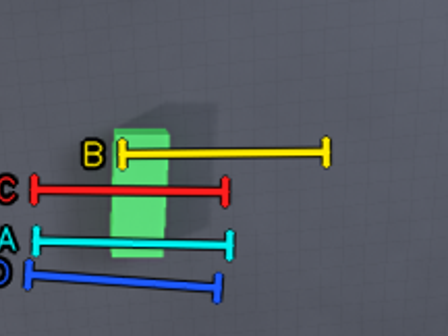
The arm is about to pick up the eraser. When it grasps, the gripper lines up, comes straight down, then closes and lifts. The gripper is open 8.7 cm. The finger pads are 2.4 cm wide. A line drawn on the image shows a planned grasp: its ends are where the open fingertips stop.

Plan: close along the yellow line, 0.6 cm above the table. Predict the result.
A finger hits the eraser on the way in.
